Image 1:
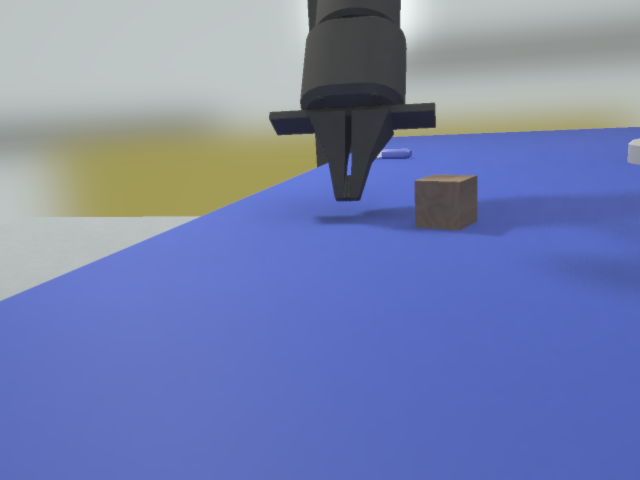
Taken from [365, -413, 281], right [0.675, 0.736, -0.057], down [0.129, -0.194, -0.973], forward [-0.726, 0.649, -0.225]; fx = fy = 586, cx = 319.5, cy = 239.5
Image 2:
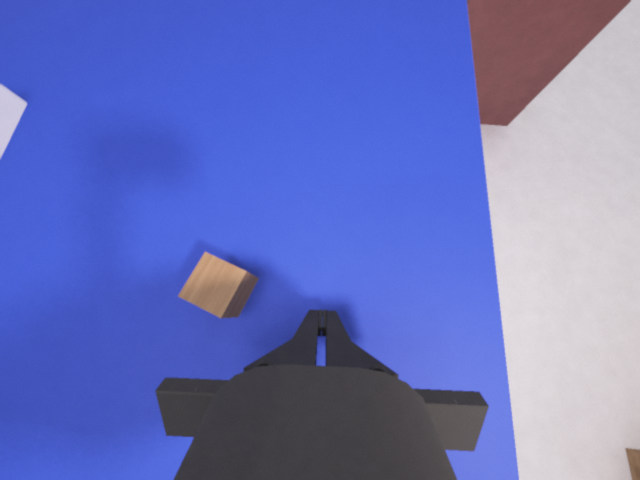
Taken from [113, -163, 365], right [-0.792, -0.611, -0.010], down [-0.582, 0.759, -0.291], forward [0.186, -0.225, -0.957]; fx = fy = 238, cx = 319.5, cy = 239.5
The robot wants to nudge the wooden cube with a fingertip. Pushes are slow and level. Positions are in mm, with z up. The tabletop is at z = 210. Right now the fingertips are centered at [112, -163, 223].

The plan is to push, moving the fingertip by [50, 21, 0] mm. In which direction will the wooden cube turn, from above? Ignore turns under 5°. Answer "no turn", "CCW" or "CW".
no turn

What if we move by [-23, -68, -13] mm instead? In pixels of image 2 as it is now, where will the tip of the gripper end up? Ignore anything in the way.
[412, 251]

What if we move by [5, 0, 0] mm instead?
[315, 308]
